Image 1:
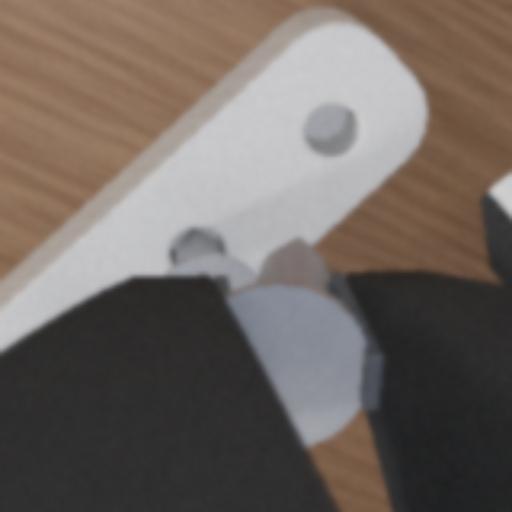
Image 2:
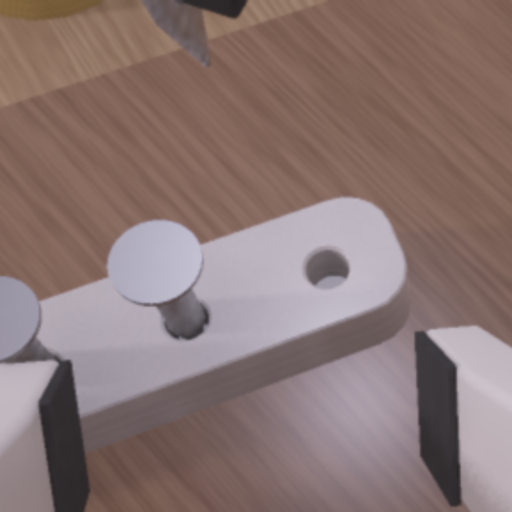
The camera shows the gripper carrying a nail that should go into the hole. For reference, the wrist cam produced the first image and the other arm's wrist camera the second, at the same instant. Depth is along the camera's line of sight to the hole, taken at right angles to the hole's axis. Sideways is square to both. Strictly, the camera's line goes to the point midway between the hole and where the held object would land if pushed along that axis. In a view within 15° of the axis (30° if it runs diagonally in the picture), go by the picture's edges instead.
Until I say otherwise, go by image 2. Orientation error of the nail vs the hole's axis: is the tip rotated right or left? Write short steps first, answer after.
Tip at (207, 64)
10 mm back along its center line: (172, 3)
If it were straight, that would be at (188, 6)
The difference has a component of 14.3 px left
At about 8.8 px/mm, that's 14.3 / 8.8 = 1.6 mm
Its back end leans asin(1.6 / 10) = 9° that way, so its tip points right
Answer: Right

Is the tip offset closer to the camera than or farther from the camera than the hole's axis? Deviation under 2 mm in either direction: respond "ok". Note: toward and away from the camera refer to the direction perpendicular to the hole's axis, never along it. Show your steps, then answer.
Image 2: tip at (207, 64), hole at (327, 267)
Image 1: tip at (299, 241), hole at (333, 131)
Let g be the gap along the axis, d the offset away from image 2's camera, and s the offset to the right in image 2
s ≈ -7.9 mm
In image 2 it looks 27.3 mm out along the axis: 0.5 g + 0.87 d + 0.04 s = 27.3
In image 1 it looks 6.4 mm out along the axis: 0.32 g - 0.95 d - 0.05 s = 6.4
Solving: g = 41.8 mm, d = 7.7 mm
Answer: Farther

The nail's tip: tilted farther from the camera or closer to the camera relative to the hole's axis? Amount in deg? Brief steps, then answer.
If it were straight, the nail would be seen about 41° from end-on
It's seen about 49° from end-on
Its back end leans 49 - 41 = 8° farther from the camera, so its tip points closer to the camera
Answer: Closer, 8°
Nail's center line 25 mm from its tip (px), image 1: (280, 358)
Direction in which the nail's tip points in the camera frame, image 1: [0.20, -0.18, 0.96]
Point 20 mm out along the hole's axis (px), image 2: (310, 197)
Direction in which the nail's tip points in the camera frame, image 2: [0.20, 0.42, 0.89]
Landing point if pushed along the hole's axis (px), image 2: (267, 240)
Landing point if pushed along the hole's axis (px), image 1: (247, 124)
